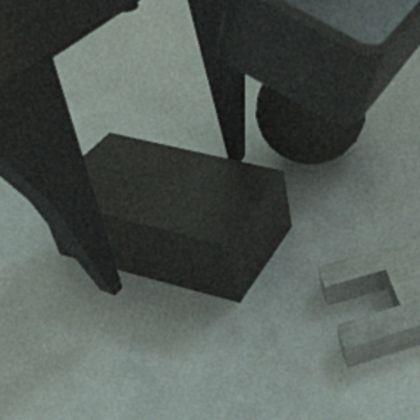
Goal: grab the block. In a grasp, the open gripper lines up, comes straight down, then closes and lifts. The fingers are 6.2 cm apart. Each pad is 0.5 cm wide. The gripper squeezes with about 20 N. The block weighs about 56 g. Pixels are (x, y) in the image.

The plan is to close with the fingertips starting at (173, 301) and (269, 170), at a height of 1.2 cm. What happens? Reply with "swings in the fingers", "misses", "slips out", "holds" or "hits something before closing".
holds
